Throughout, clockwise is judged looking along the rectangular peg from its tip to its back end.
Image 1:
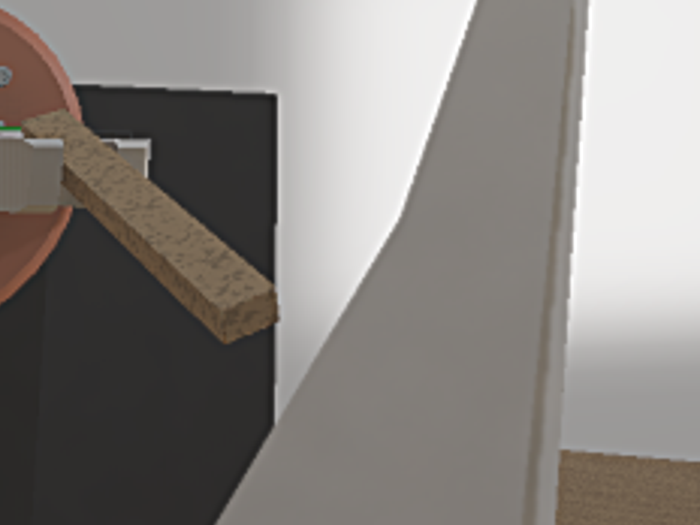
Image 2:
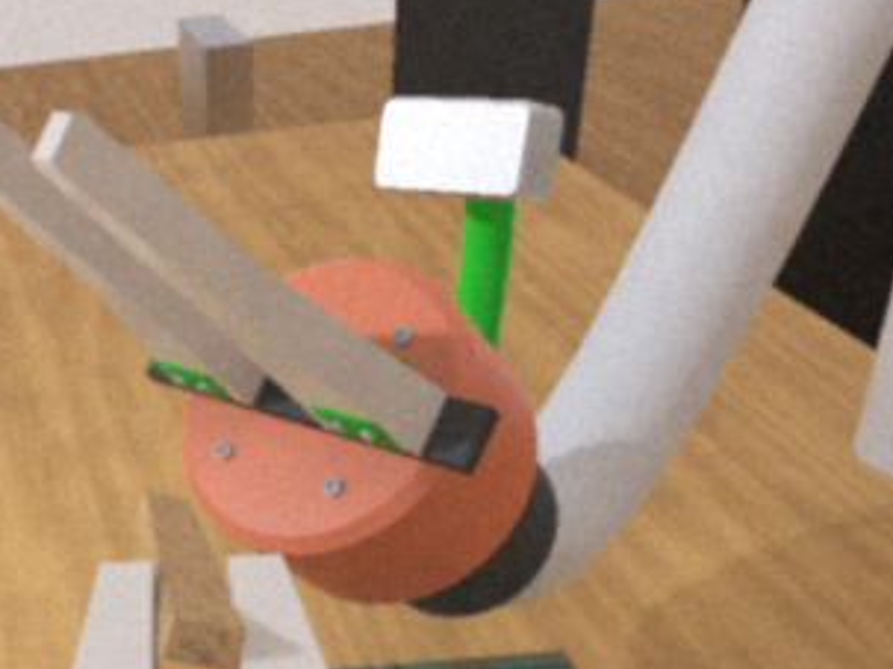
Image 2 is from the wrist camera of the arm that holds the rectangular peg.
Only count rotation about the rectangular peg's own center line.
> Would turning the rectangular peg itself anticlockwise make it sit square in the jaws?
no

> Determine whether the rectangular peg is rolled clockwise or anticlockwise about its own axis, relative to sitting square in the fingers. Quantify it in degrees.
18.0° anticlockwise
